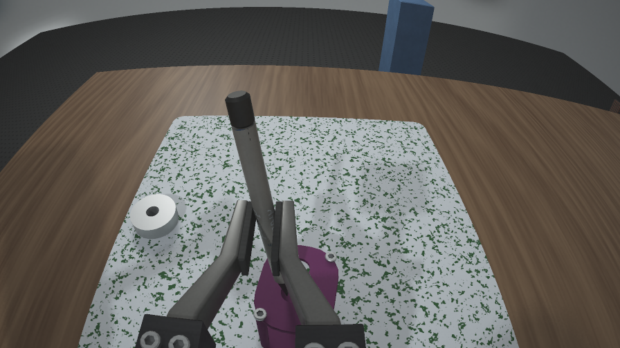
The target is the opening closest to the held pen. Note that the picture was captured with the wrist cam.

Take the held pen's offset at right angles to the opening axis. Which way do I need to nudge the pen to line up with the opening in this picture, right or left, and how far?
Right, 3 mm

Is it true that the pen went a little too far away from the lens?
No

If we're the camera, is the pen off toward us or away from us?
toward us

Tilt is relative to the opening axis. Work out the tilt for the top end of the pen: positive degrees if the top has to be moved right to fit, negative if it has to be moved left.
+9°

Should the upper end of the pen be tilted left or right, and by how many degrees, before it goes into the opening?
Right, 9 degrees

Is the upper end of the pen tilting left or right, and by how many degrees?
Left, 9 degrees

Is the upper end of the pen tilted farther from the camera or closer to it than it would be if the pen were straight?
farther

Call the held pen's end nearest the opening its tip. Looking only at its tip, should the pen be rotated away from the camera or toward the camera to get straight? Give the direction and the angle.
Away from the camera, 6°
